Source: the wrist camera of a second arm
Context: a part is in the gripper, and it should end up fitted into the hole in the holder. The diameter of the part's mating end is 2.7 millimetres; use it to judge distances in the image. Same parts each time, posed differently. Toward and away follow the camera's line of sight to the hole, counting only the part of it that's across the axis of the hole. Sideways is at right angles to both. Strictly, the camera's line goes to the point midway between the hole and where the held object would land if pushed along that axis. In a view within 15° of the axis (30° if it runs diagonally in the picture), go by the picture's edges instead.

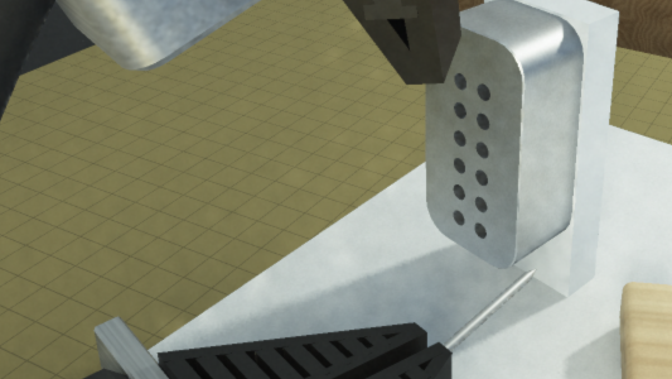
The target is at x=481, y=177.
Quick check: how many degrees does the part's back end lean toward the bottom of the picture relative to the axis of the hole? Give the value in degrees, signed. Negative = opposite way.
5
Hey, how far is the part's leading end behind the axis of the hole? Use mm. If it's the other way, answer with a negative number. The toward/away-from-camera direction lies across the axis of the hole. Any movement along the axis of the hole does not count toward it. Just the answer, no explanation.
-11.0

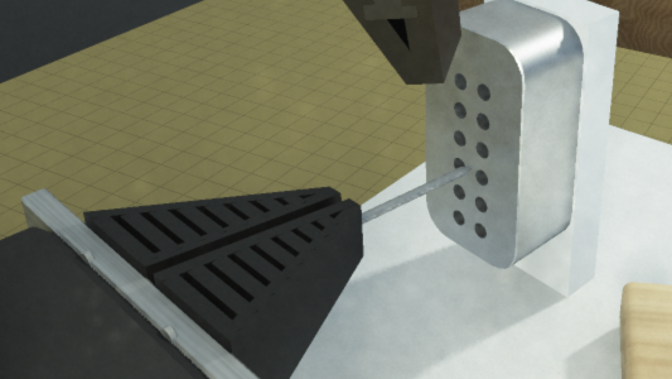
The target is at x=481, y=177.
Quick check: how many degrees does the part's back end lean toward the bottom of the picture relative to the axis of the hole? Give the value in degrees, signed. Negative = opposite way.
-2
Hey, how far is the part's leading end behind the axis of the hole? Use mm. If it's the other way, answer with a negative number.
-3.7

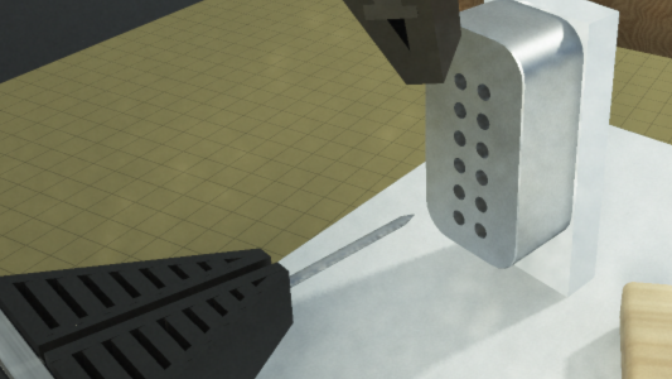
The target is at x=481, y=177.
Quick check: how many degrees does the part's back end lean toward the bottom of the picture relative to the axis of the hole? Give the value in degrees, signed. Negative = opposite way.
0
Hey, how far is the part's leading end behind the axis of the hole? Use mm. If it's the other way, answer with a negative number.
0.0

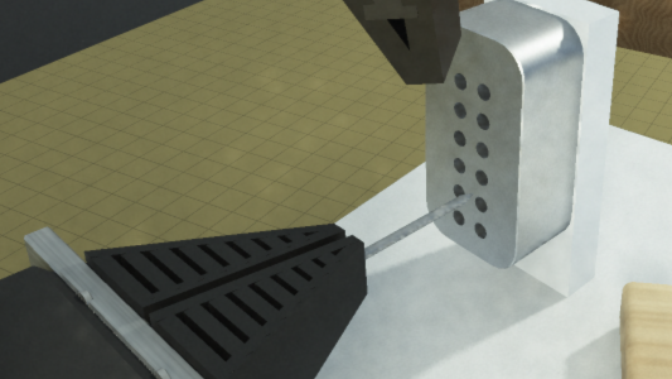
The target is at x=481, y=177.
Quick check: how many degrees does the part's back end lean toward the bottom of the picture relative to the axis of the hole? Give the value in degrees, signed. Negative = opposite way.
0
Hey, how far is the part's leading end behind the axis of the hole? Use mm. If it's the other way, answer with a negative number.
-3.0

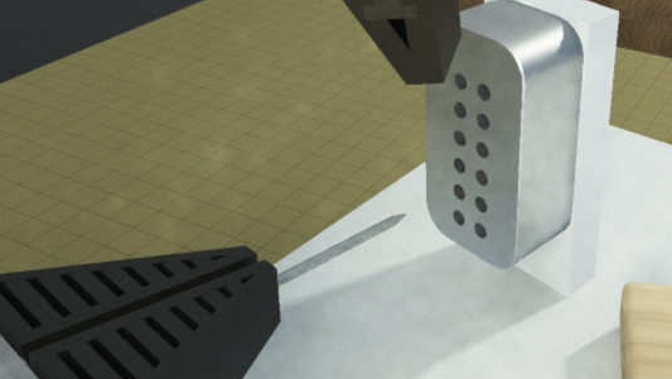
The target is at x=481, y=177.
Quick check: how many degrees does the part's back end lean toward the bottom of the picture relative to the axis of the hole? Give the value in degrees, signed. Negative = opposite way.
-1
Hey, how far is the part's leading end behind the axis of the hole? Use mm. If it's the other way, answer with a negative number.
-1.0

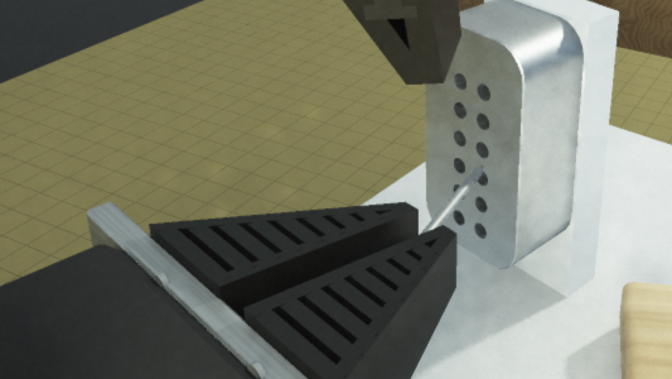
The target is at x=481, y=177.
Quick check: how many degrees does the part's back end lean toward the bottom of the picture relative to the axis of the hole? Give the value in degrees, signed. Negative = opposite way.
12
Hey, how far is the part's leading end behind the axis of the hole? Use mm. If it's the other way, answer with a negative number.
-9.2

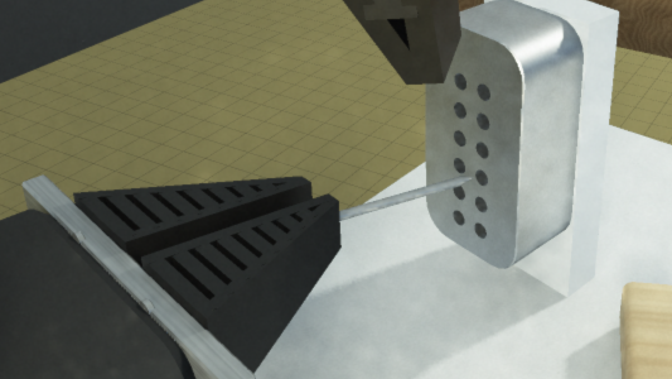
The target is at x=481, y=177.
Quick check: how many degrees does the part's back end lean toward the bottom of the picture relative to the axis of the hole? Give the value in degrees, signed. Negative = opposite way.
-11
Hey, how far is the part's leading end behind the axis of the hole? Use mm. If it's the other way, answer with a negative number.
0.1
